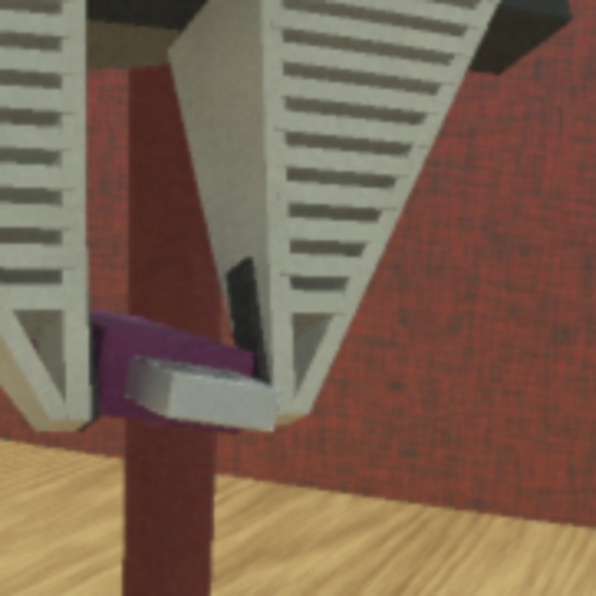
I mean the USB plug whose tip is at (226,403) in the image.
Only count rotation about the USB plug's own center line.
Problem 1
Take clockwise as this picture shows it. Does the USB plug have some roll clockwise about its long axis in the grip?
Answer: Yes
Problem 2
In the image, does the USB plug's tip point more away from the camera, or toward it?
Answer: Toward
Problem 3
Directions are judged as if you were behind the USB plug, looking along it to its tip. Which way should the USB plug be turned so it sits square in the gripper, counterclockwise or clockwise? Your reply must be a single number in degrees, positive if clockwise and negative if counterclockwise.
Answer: 9
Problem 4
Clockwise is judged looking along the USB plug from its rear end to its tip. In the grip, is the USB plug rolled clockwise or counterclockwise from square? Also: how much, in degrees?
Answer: Counterclockwise, 9 degrees
